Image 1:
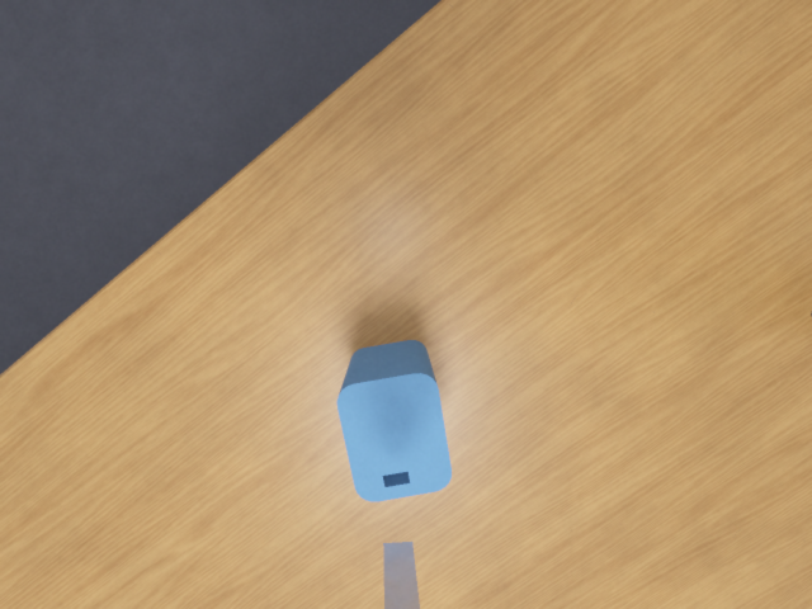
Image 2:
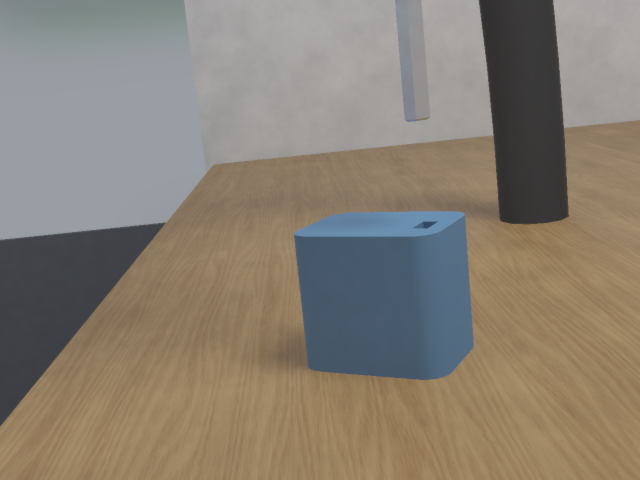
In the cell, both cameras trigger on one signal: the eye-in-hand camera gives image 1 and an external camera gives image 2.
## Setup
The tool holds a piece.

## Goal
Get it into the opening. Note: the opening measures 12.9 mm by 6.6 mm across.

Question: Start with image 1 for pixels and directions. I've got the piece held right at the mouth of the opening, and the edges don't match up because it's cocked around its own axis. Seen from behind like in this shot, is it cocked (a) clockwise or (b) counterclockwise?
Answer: a
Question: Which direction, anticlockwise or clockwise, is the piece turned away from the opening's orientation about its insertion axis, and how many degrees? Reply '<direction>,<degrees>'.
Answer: clockwise,9
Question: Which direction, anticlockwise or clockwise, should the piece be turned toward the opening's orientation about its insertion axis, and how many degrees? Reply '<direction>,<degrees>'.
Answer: anticlockwise,9
